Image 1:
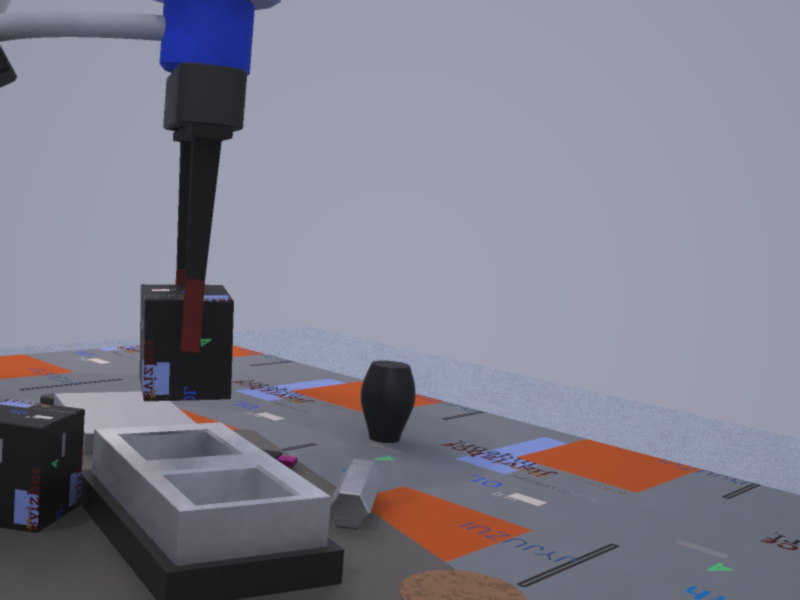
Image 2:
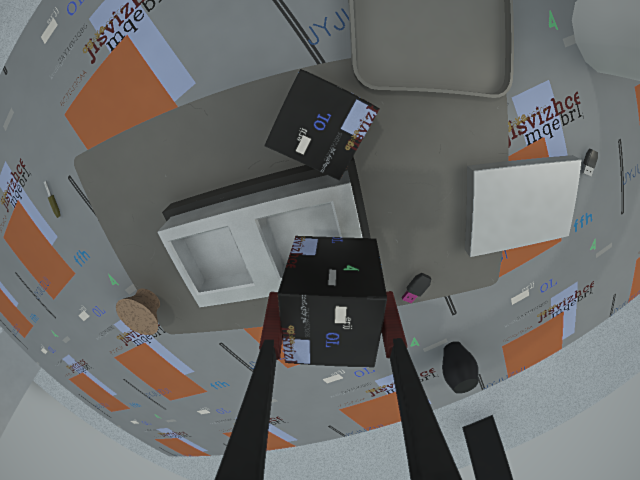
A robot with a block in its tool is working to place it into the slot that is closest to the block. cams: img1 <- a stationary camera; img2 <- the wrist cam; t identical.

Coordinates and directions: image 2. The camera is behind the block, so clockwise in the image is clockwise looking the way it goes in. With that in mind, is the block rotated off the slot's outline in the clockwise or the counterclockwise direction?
It's rotated off in the clockwise direction.
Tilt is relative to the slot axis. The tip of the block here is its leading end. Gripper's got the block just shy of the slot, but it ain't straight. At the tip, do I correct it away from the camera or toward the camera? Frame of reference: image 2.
Toward
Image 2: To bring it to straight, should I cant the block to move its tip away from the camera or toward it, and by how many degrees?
Tip toward the camera, 2°
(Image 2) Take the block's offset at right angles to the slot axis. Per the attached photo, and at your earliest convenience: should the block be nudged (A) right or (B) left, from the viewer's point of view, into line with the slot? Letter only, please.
B
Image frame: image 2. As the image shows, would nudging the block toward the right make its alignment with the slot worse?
Yes
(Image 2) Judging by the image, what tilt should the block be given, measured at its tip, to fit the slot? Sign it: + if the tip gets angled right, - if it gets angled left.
-3°
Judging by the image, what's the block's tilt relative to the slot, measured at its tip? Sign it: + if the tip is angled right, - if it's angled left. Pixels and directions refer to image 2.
3°
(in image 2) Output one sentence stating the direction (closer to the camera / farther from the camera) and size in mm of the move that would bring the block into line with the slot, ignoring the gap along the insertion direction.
Move it 2.1 mm closer to the camera.
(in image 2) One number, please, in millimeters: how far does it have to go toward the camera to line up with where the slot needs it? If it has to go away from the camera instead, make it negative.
+2.1 mm
